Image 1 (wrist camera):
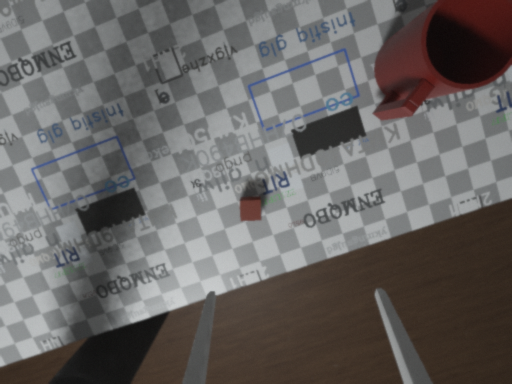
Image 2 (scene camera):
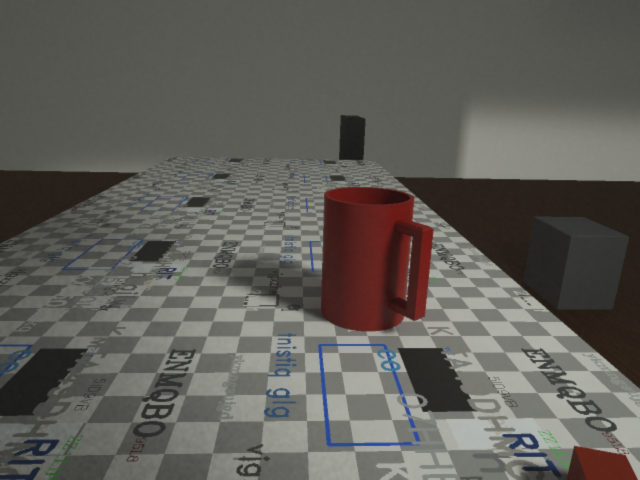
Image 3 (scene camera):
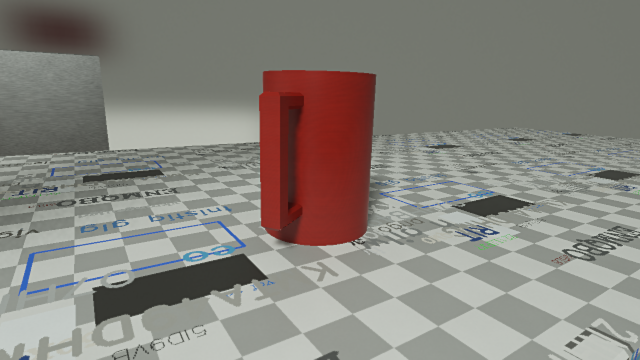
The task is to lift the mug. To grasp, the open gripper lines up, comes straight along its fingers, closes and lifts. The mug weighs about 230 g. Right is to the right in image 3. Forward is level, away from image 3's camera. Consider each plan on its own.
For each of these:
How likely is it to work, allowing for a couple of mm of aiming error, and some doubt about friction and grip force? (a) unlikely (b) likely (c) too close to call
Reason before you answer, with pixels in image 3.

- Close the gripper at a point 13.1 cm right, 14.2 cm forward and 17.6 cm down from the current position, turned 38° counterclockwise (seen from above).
Open fingertips: (331, 136) and (381, 129)
Their height above the table: 6.9 cm
Way in: clear.
The fingers overlap it by 1.9 cm from their tips.
They only catch its edge, so the first finger pushes it aside.
Answer: a

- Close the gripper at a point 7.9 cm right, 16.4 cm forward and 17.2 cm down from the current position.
Open fingertips: (233, 121) and (322, 121)
Their height above the table: 7.2 cm
Way in: clear.
The fingers overlap it by 3.5 cm from their tips.
Width at the pads: 0.5 cm
Once gripped, the pads press on it about 5° from head-on.
Weight: about 230 g
Center of mass: (313, 163)
The pads can hold that.
Answer: b

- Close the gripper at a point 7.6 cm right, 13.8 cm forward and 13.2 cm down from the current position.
Open fingertips: (215, 54) and (319, 59)
Their height above the table: 11.2 cm
Way in: clear.
Between the pads: nothing. They close 0.8 cm short of it.
Answer: a

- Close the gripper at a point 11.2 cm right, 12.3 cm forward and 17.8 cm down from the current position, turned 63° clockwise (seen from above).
Open fingertips: (297, 134) and (370, 146)
Their height above the table: 6.6 cm
Way in: a finger hits the mug at (274, 70).
Answer: a

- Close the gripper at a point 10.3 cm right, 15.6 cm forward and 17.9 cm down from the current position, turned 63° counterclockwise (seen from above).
Open fingertips: (302, 139) and (324, 129)
Their height above the table: 6.6 cm
Way in: a finger hits the mug at (353, 76).
Answer: a
